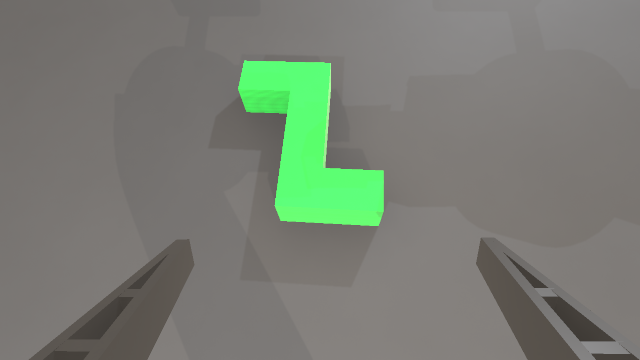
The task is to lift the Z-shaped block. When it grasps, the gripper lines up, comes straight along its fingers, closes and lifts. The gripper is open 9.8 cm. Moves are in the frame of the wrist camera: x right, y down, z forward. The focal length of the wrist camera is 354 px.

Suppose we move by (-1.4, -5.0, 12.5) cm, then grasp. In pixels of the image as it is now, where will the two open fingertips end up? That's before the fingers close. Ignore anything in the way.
(236, 143) and (377, 141)

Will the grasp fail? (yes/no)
no
